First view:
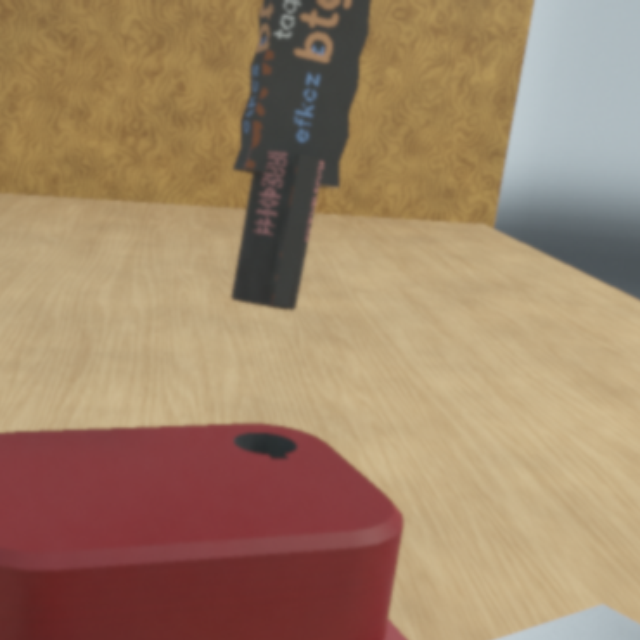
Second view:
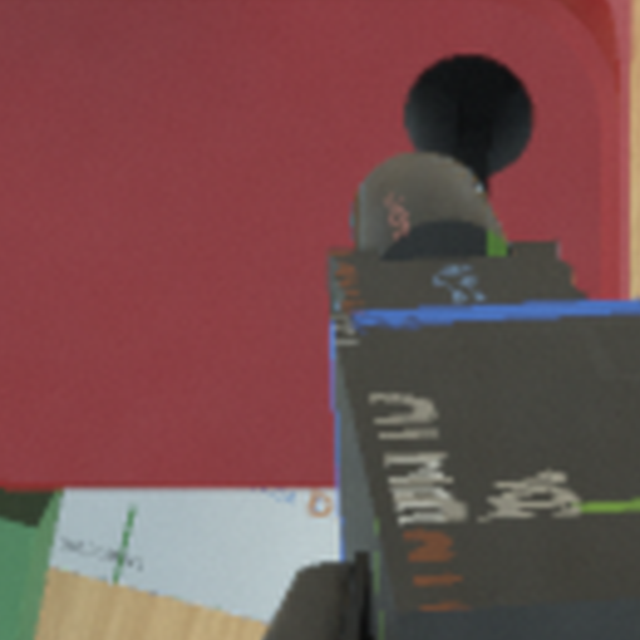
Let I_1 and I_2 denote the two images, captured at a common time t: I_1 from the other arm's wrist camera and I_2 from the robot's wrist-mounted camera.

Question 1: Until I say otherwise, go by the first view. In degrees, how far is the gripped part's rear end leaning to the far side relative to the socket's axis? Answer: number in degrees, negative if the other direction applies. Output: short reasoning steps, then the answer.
If it were straight, the gripped part would be seen about 78° from end-on
It's seen about 88° from end-on
Its rear end leans 88 - 78 = 10° to the far side, so its tip points to the near side
So: 10
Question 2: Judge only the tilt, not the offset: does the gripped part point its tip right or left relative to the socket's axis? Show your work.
Tip at (263, 304)
30 mm back along its center line: (299, 102)
If it were straight, that would be at (283, 97)
The difference has a component of 16.6 px right
At about 6.94 px/mm, that's 16.6 / 6.94 = 2.4 mm
Its rear end leans asin(2.4 / 30) = 5° that way, so its tip points left
So: Left
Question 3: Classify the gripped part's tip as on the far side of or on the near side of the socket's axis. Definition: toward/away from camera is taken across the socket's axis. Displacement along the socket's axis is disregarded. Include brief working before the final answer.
The first view: tip at (263, 304), socket at (265, 443)
The second view: tip at (419, 219), socket at (469, 117)
Let g be the gap along the axis, d the offset away from the first view's camera, and s the offset to the right in the first view
s ≈ -2.6 mm
In the first view it looks 21.1 mm out along the axis: 0.94 g + 0.35 d = 21.1
In the second view it looks 7.7 mm out along the axis: 0.33 g - 0.91 d + 0.24 s = 7.7
Solving: g = 22.8 mm, d = -0.9 mm
So: Near side
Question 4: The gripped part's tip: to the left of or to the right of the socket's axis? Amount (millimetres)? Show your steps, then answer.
Tip at (263, 304), socket at (265, 443)
Gap along the axis ≈ 22.8 mm
Pushed straight in, it lands at (249, 443)
Its miss has a component of 15.9 px left
Scale that way ≈ 6.19 px/mm
Offset = 15.9 / 6.19 = 2.6 mm
So: 2.6 mm left
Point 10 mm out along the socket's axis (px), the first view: (271, 384)
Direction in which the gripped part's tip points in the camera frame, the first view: [-0.16, 0.97, 0.20]
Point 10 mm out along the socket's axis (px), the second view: (464, 160)
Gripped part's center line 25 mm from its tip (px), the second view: (452, 307)
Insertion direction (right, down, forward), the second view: [0.00, -0.51, 0.86]
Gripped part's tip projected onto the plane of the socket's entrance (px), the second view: (434, 116)
